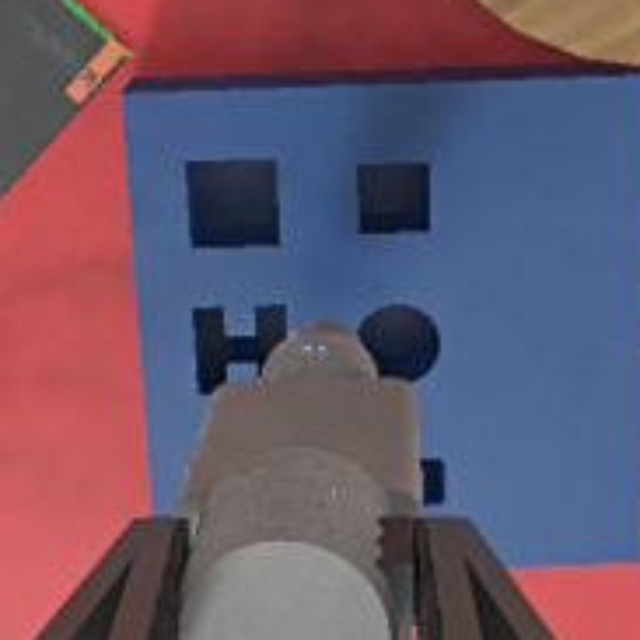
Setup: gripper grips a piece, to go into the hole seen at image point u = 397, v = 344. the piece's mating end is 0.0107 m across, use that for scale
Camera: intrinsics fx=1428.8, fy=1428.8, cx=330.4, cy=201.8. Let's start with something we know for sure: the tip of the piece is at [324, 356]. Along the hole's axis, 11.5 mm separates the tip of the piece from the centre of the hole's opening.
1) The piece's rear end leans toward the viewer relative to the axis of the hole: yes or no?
Yes
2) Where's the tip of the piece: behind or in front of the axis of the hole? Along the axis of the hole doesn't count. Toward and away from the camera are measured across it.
In front
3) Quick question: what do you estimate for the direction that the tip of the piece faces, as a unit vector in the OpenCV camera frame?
[0.04, -0.24, 0.97]
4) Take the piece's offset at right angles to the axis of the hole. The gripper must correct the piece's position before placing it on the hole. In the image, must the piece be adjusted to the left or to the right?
To the right
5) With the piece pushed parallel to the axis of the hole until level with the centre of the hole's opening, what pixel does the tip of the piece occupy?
[324, 326]
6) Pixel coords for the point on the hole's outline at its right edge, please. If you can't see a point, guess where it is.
[440, 342]
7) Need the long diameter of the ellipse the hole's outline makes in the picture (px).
86 px
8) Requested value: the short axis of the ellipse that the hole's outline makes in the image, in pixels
80 px
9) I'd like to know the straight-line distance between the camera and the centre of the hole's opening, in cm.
20.3 cm
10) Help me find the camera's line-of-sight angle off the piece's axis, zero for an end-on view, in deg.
20.1 degrees
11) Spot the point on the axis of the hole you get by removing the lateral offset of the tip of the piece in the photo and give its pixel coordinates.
[401, 375]
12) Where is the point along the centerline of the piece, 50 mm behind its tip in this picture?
[299, 529]
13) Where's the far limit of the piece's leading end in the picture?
[326, 391]
